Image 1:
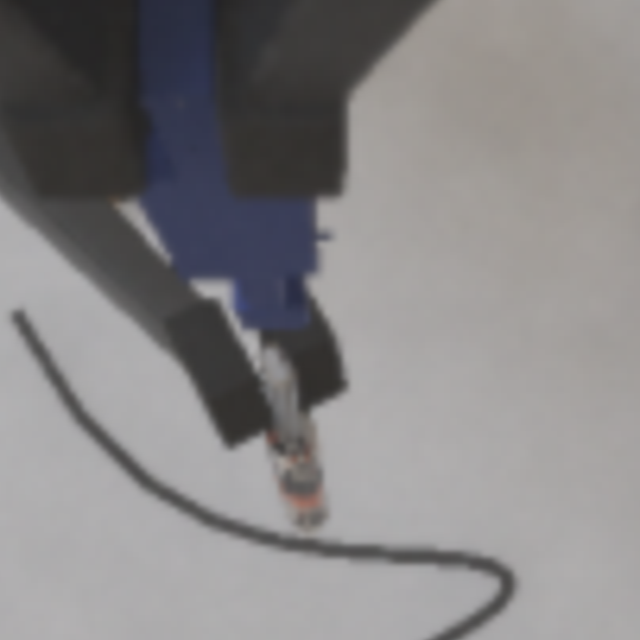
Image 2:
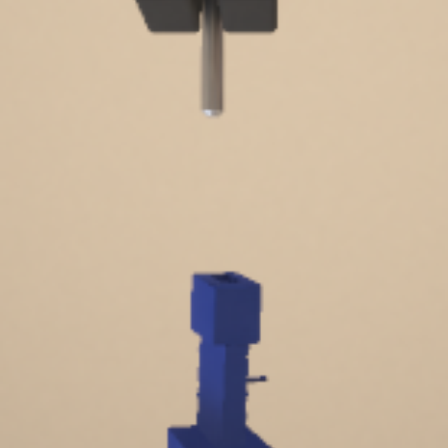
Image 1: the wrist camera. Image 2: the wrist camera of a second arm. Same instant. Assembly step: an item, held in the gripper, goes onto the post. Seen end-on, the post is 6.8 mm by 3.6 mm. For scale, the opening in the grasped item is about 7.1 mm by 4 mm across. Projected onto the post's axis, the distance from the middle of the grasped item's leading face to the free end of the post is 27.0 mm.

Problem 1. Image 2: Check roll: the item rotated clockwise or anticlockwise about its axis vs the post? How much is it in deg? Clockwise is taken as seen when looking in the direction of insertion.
clockwise, 24.5°

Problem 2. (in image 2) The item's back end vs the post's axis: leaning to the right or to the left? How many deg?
left, 2.6°

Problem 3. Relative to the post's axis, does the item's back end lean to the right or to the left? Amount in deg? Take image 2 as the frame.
left, 2.6°

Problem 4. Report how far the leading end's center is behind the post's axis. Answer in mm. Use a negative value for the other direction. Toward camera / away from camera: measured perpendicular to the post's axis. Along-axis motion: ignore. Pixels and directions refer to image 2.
-2.8

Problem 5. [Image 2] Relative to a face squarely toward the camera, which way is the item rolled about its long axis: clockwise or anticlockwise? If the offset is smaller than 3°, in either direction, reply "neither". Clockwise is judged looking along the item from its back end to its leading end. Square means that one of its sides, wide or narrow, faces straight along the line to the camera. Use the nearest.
clockwise
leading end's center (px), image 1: (273,284)
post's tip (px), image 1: (275,364)
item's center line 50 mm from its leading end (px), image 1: (225,141)
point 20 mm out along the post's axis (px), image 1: (267,327)
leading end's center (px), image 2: (226,278)
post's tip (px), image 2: (212,116)
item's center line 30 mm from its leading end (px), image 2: (219,443)
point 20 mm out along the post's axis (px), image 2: (211,235)
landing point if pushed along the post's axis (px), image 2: (226,116)
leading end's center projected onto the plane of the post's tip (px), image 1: (282,339)
